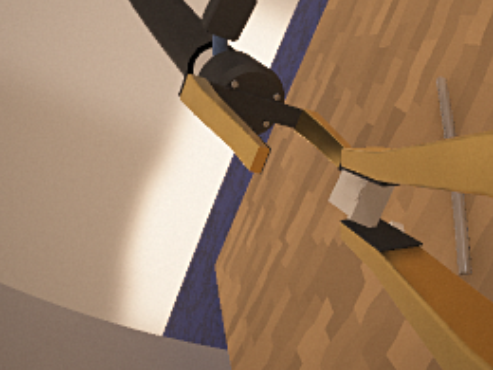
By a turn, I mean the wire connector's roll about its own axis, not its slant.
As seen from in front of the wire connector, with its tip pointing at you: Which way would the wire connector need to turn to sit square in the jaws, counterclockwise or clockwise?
Clockwise
